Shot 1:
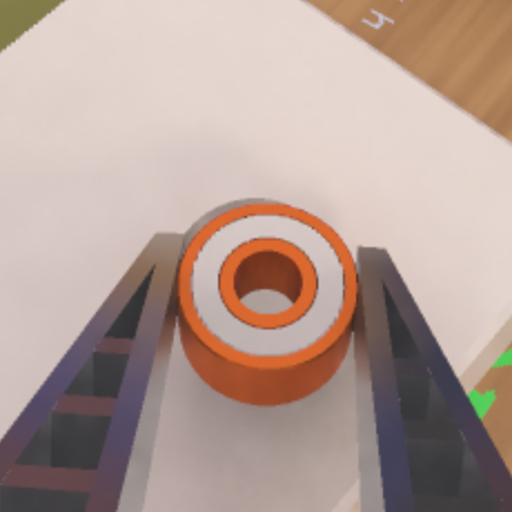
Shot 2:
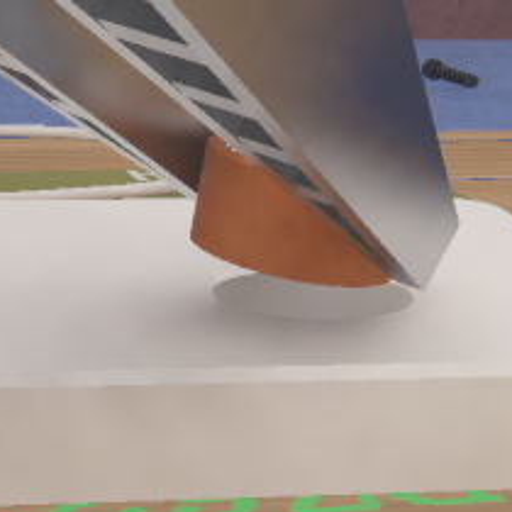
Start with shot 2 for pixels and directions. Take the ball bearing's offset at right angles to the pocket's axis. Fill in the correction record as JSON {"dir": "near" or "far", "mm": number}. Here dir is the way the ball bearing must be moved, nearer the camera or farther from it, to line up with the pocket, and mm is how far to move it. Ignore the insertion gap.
{"dir": "far", "mm": 10.2}

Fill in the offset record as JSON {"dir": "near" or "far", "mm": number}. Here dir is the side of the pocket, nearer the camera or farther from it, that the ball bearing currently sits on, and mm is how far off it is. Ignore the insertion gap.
{"dir": "near", "mm": 10.2}

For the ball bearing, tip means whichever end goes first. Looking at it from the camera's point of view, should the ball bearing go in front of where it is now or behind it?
behind

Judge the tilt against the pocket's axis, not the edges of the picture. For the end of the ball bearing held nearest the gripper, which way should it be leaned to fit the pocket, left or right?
left

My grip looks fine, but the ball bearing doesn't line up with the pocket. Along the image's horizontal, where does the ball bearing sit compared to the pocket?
To the left of it.
